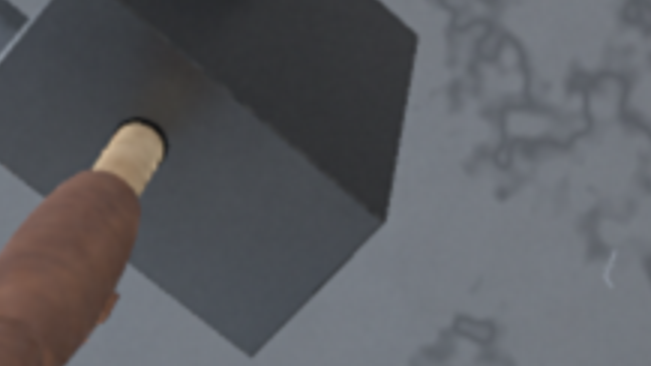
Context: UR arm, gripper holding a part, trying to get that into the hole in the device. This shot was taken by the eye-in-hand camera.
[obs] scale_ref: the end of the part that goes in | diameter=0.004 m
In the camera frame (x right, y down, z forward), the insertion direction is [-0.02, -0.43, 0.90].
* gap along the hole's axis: 0.2 mm

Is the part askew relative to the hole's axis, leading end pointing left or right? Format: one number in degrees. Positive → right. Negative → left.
0

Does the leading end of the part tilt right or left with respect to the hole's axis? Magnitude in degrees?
0°
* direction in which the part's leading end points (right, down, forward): [-0.02, -0.43, 0.90]
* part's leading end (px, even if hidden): (140, 144)
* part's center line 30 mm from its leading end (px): (35, 308)
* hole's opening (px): (140, 143)

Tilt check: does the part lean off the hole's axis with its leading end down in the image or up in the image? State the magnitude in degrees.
0°
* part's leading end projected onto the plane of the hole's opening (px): (140, 143)
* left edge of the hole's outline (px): (112, 143)
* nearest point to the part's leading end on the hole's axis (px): (140, 144)
